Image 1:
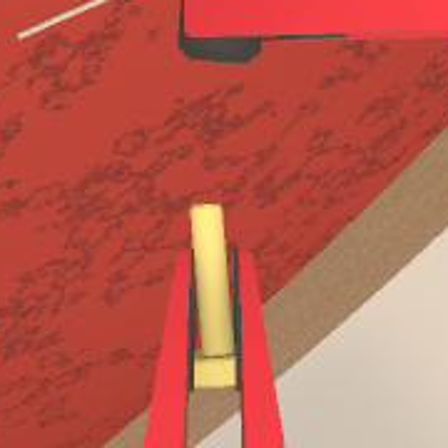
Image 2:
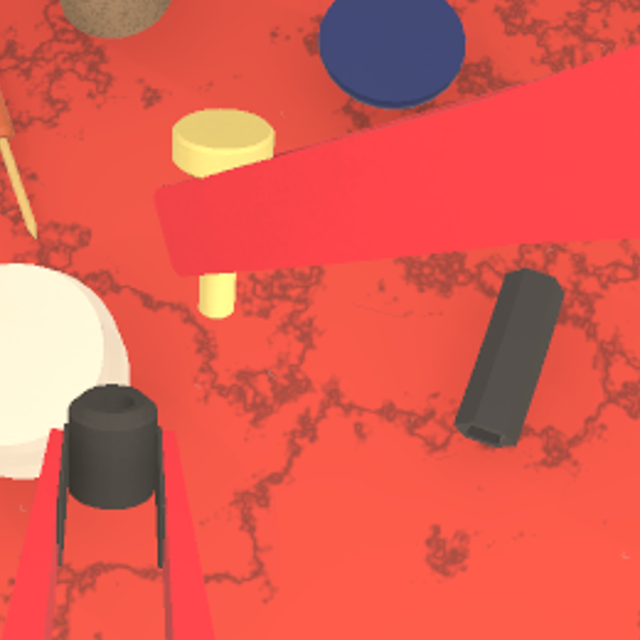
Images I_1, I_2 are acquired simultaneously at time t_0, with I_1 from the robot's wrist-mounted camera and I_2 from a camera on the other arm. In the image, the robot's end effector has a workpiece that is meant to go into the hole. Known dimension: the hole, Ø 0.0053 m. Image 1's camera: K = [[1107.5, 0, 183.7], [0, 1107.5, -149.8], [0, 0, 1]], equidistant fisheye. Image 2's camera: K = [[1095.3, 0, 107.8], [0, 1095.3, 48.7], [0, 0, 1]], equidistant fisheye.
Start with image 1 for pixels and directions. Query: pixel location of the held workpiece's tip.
(205, 204)

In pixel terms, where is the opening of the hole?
(219, 61)

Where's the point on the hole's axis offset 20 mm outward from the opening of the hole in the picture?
(211, 171)

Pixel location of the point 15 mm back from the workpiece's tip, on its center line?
(213, 295)

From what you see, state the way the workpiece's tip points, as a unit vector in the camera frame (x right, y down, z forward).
[-0.08, -0.95, 0.30]

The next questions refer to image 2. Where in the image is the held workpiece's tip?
(216, 311)

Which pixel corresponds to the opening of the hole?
(117, 401)

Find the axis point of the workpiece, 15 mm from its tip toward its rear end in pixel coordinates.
(220, 221)

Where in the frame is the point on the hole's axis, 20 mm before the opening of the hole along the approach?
(120, 288)

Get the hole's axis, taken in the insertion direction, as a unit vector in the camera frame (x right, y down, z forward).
[-0.01, 0.99, 0.15]

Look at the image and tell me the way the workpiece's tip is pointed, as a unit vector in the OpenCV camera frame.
[0.01, 0.93, 0.36]

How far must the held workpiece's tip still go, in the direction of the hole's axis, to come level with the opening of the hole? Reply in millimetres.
22.6 mm

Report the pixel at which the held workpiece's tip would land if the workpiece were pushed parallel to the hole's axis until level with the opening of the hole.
(209, 448)

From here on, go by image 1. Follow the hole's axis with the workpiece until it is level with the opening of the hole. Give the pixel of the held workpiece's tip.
(216, 65)

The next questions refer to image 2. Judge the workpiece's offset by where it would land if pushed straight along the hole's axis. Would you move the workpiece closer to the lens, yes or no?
No

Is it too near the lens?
Yes

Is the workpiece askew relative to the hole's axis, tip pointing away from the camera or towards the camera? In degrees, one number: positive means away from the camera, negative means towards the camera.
12.7

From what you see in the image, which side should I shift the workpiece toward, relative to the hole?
The left

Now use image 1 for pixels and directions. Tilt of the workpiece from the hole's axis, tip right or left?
left
